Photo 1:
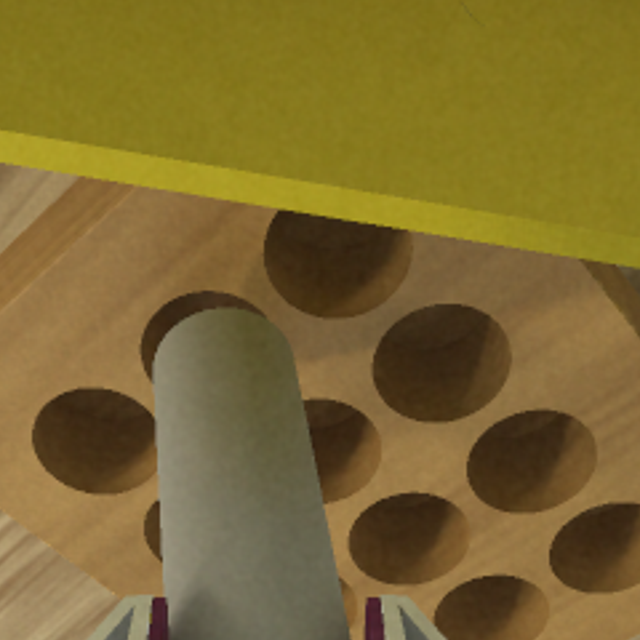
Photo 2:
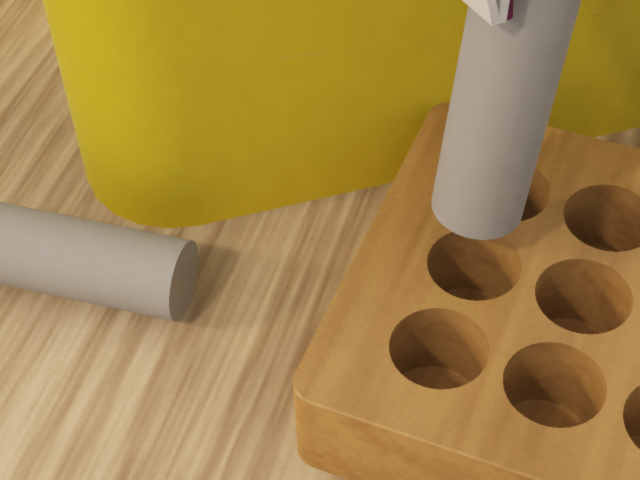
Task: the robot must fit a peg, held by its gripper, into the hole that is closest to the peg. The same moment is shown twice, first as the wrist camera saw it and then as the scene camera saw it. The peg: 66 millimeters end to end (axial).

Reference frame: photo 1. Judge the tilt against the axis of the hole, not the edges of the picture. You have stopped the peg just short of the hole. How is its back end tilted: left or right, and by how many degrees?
Right, 5°
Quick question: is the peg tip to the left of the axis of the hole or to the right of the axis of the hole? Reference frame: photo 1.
Right
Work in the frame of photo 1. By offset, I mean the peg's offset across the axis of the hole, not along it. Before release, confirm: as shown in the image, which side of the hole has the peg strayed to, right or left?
Right
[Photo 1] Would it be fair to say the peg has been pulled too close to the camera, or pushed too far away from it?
pulled
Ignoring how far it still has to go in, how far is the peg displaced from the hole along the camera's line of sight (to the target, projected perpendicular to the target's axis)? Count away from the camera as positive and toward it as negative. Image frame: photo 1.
-5 mm
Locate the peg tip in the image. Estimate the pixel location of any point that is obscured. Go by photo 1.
[224, 371]
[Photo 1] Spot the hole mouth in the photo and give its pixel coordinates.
[210, 354]
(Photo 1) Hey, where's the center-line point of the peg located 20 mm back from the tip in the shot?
[235, 465]
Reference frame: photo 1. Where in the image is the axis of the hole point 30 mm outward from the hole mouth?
[202, 488]
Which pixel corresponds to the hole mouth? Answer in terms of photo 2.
[474, 263]
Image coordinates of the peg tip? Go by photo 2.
[476, 207]
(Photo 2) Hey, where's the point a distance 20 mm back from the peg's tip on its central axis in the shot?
[494, 131]
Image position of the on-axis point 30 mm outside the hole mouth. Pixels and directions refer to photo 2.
[487, 159]
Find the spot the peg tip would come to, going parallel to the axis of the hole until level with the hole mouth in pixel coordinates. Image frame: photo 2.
[472, 244]
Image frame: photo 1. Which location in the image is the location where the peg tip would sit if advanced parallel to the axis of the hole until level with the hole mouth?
[226, 324]
